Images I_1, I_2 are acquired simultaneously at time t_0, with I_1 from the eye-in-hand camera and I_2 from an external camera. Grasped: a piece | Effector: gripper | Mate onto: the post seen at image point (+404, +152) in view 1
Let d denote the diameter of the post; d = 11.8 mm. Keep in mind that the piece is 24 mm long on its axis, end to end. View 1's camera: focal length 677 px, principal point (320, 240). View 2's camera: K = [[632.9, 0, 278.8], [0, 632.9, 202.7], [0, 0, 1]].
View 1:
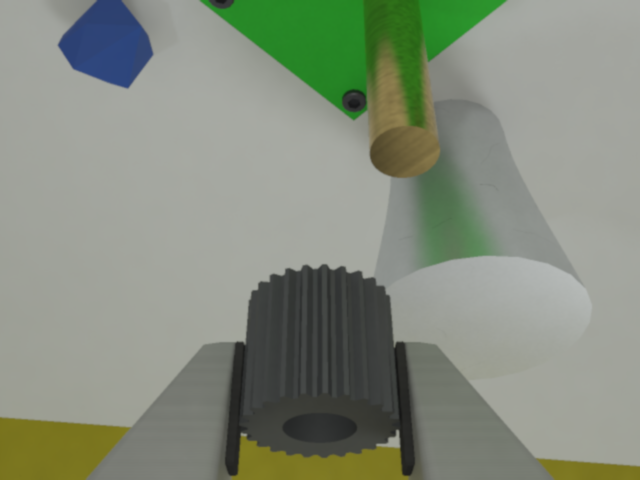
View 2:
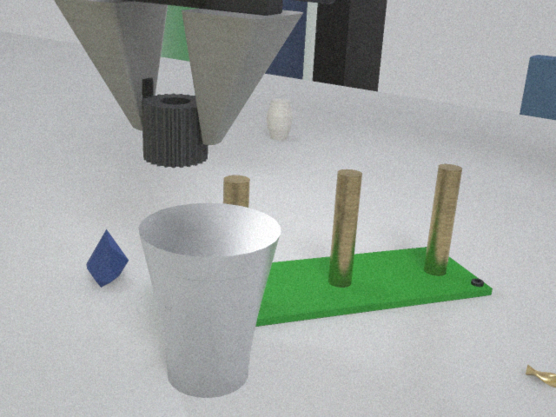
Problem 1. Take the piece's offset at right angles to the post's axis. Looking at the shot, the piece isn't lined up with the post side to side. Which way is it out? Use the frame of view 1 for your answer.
Left

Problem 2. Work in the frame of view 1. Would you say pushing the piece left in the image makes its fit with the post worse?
Yes

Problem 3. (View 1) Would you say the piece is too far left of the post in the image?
Yes

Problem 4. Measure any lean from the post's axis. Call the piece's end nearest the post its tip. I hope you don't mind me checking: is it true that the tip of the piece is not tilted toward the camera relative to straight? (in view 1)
No

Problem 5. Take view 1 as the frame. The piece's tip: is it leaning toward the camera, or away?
toward

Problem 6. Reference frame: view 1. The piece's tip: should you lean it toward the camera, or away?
away

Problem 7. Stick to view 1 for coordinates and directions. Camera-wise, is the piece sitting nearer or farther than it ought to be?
farther
